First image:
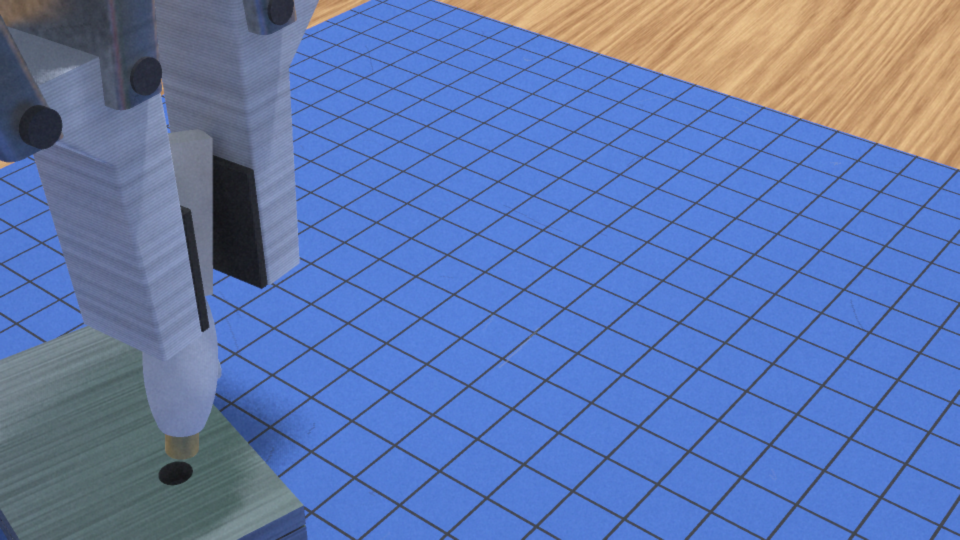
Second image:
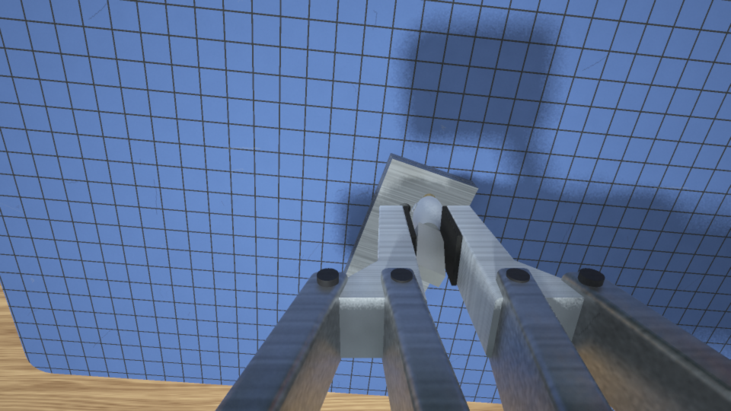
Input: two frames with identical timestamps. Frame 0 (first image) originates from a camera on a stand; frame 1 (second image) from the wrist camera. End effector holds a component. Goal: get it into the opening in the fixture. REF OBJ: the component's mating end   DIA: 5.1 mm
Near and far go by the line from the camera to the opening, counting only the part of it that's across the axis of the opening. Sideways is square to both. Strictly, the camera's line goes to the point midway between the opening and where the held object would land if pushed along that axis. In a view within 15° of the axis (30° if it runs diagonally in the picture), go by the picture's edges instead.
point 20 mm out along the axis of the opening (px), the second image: (409, 229)

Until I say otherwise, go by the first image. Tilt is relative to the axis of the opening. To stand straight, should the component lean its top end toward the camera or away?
toward
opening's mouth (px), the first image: (175, 473)

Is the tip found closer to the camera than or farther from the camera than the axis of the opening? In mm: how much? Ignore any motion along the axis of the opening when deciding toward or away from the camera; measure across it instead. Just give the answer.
closer, 13.6 mm

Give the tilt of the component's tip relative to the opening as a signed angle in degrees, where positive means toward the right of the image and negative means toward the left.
-7.8°

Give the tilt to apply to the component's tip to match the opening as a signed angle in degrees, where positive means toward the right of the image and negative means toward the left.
+7.8°

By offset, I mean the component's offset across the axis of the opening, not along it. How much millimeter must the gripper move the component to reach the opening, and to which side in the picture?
1.7 mm to the left
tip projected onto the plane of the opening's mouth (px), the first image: (196, 527)
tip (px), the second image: (429, 199)
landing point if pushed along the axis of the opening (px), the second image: (422, 184)
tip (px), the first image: (182, 450)
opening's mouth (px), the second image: (404, 208)
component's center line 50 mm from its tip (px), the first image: (177, 145)

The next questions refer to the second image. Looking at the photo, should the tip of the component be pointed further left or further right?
It should be pointed further left.

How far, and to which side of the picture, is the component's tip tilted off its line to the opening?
9.9° to the right
